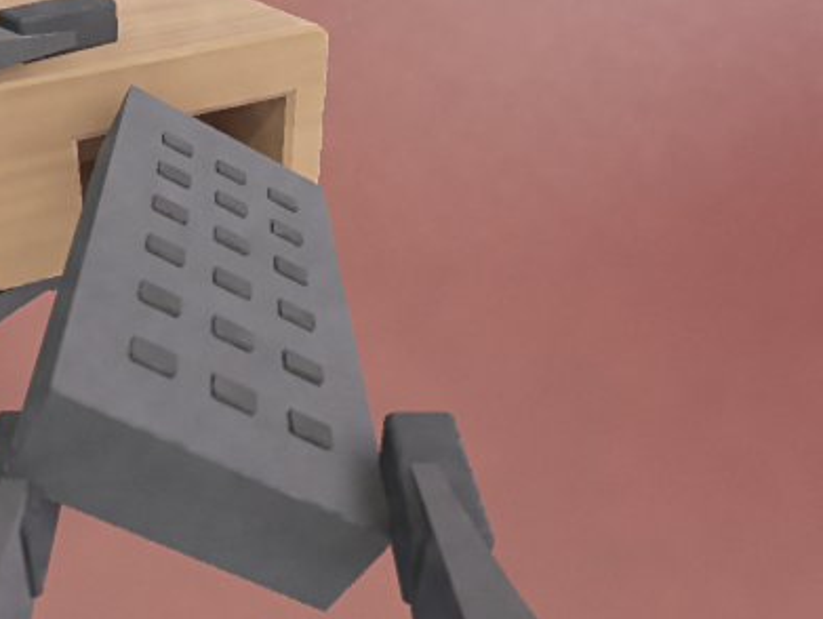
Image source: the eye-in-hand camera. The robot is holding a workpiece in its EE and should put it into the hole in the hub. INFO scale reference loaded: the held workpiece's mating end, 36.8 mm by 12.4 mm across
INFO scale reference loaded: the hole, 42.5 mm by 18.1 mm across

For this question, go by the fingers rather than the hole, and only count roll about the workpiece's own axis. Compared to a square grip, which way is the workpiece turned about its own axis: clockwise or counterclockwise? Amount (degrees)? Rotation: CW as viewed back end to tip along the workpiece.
29° clockwise

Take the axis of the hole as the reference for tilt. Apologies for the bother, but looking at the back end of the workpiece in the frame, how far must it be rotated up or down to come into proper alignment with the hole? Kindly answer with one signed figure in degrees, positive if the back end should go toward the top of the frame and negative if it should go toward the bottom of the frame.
+18°

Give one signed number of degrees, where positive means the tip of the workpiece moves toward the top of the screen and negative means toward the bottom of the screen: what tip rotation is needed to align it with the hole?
-18

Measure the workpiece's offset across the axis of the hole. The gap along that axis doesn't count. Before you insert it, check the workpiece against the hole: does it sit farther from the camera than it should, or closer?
Closer

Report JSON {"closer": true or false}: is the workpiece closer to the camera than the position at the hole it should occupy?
{"closer": true}

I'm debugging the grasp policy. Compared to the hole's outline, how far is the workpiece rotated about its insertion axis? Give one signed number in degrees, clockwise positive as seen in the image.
29°

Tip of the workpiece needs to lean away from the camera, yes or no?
No

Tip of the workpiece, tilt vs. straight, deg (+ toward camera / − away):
-25°
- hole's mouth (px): [189, 168]
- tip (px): [211, 167]
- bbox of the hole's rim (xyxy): [79, 97, 290, 240]
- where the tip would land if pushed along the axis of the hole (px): [180, 146]
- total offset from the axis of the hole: 4.8 mm
